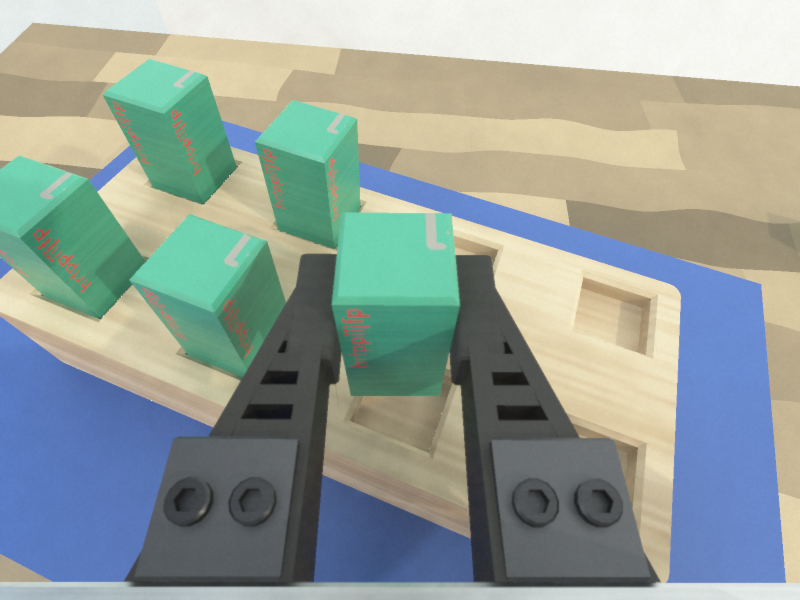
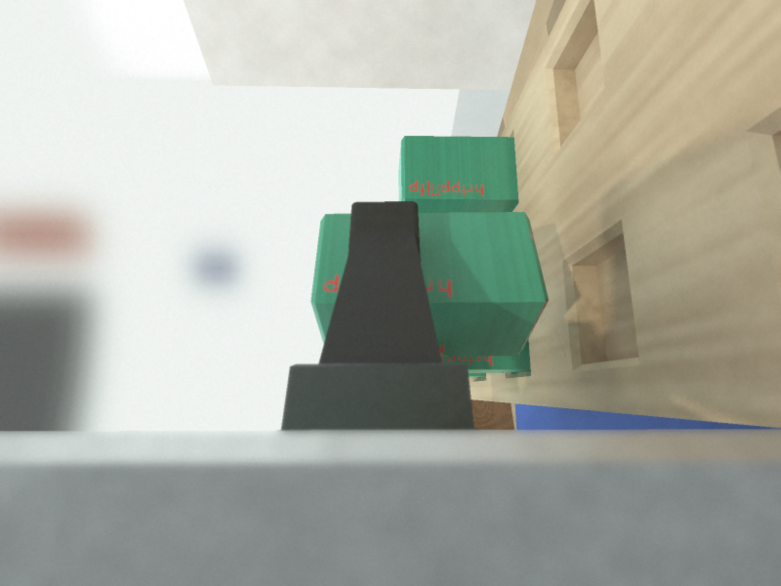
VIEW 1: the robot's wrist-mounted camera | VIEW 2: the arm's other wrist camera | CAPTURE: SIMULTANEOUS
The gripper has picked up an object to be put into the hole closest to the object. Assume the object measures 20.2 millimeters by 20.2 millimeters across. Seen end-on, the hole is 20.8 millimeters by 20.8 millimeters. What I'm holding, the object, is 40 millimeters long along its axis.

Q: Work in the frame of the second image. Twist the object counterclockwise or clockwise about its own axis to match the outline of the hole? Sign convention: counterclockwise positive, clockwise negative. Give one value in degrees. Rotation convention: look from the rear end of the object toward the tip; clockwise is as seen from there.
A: -21

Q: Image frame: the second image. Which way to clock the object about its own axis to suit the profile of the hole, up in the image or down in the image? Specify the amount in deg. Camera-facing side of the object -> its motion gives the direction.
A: down, 21°

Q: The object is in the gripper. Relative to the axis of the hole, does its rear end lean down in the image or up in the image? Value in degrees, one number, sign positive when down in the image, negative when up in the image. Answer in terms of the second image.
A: 1

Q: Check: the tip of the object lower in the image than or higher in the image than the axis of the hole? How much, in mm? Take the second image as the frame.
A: higher, 3.3 mm

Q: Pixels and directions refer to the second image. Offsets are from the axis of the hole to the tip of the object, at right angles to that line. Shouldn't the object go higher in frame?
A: No

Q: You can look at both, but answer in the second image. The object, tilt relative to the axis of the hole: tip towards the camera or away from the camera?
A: towards

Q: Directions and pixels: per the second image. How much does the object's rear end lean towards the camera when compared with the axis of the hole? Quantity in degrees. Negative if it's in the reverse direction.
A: -2

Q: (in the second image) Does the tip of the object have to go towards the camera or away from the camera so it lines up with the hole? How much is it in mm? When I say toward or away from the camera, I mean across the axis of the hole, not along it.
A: towards, 5.4 mm

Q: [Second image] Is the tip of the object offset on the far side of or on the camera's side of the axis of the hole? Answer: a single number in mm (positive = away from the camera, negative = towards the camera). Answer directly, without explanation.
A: 5.4
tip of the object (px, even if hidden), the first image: [395, 357]
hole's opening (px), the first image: [403, 397]
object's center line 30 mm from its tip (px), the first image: [396, 285]
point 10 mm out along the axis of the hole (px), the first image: [406, 381]
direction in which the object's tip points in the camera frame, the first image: [-0.01, 0.56, 0.83]
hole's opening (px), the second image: [594, 304]
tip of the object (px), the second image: [526, 286]
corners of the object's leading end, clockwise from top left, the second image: [529, 219], [548, 300], [522, 349], [509, 276]
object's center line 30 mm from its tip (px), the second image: [372, 287]
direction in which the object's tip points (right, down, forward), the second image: [1.00, -0.01, -0.01]
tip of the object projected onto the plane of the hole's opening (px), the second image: [580, 286]
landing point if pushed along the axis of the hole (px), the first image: [393, 376]

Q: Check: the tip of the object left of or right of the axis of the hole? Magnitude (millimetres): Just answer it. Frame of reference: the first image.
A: left, 3.3 mm

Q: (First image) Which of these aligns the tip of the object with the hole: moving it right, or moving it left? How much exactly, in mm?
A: right, 3.3 mm

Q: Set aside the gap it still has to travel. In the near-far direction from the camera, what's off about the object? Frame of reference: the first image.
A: It's too far from the camera.
